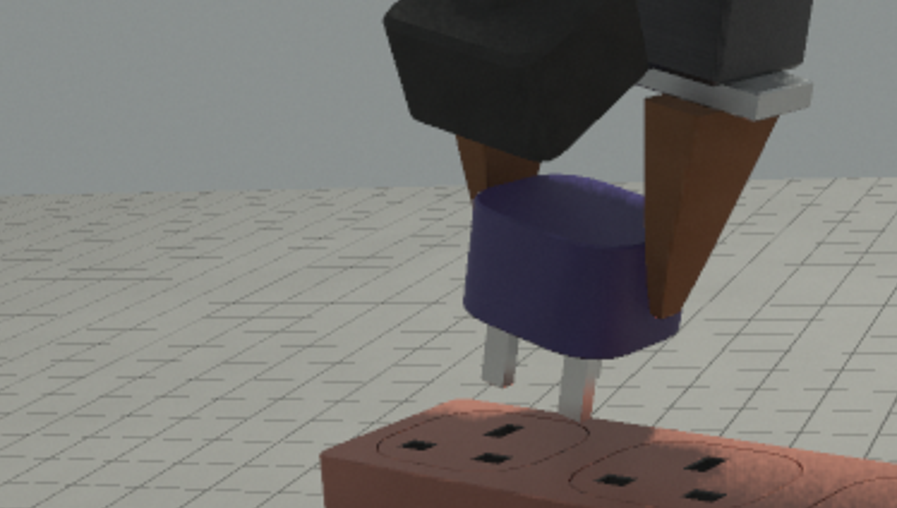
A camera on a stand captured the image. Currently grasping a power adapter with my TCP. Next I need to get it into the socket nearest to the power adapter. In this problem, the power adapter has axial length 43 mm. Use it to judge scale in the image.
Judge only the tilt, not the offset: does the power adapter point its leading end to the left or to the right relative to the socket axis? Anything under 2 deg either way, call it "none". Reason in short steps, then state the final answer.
Leading end at (561, 389)
30 mm back along its center line: (577, 264)
If it were straight, that would be at (551, 259)
The difference has a component of 25.3 px to the right
At about 4.52 px/mm, that's 25.3 / 4.52 = 5.6 mm
Its tail end leans asin(5.6 / 30) = 11° that way, so its leading end points to the left
Answer: left

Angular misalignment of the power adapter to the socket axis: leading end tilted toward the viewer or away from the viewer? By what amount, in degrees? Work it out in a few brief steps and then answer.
If it were straight, the power adapter would be seen about 75° from end-on
It's seen about 66° from end-on
Its tail end leans 75 - 66 = 9° toward the viewer, so its leading end points away from the viewer
Answer: away, 9 deg
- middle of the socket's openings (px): (482, 439)
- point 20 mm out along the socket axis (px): (475, 353)
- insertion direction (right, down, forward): [0.08, 0.99, 0.14]
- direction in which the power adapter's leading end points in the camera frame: [-0.11, 0.95, 0.29]
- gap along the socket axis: 10.2 mm
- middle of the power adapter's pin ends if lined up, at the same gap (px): (478, 395)
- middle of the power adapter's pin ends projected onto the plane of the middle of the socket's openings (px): (564, 433)
